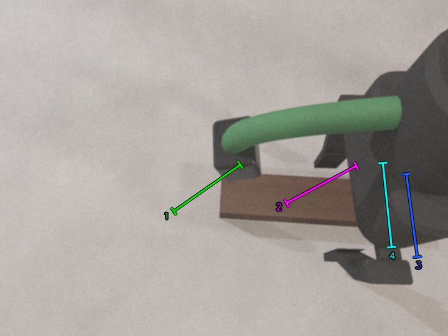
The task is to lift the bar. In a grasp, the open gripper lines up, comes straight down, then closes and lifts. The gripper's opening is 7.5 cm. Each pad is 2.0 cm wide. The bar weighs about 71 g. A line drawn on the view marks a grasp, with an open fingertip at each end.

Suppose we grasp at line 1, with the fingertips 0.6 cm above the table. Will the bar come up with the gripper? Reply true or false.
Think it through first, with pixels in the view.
Open fingertips: (173, 211) and (240, 164)
Way in: clear.
The fingers overlap it by 1.6 cm from their tips.
They only catch its edge, so the first finger pushes it aside.
Answer: false
